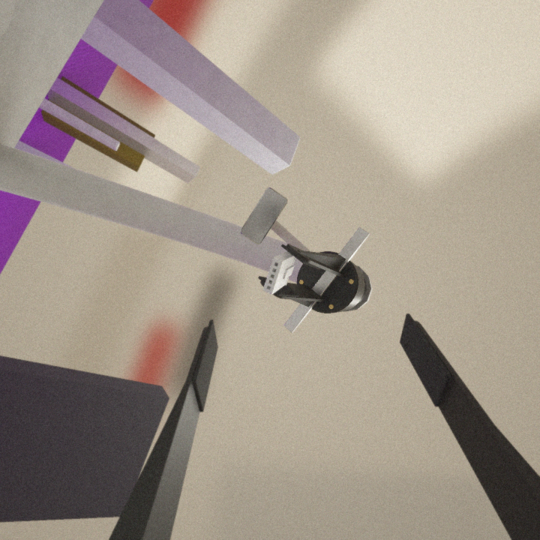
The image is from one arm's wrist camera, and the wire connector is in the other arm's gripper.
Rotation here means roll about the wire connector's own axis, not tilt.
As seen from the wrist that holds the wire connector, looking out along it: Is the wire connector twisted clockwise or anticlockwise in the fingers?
Clockwise
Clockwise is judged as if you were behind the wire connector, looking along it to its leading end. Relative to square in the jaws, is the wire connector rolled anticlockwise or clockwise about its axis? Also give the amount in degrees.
15.4° clockwise
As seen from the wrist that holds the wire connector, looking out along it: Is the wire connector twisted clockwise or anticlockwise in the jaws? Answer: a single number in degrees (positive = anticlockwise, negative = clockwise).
-15.4
